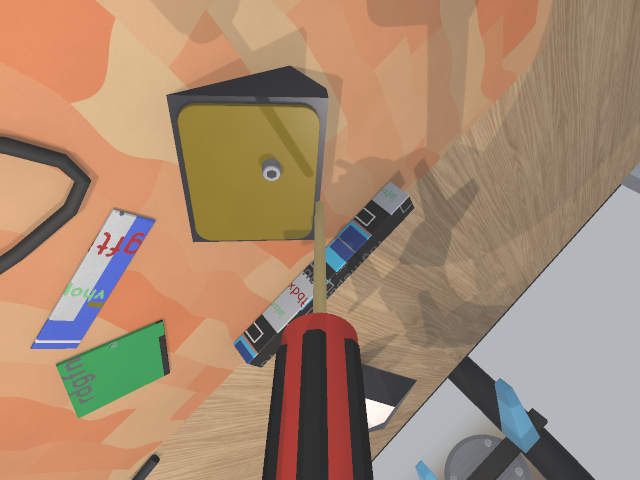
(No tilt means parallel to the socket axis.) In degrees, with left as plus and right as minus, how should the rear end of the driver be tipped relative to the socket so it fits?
-5°
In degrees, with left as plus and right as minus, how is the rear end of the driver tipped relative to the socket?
+5°
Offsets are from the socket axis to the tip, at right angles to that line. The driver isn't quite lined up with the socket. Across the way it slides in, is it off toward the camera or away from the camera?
away
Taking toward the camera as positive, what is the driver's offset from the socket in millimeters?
-12 mm
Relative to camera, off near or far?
Far
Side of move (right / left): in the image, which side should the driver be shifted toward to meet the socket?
Left
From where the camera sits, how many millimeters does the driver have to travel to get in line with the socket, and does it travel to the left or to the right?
18 mm, to the left
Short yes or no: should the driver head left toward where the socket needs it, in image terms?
Yes
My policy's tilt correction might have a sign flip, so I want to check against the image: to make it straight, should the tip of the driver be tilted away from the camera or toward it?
The tip should be tilted toward the camera.
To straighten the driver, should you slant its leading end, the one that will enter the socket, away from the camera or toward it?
toward
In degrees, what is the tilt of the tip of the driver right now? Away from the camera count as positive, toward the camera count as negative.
+12°
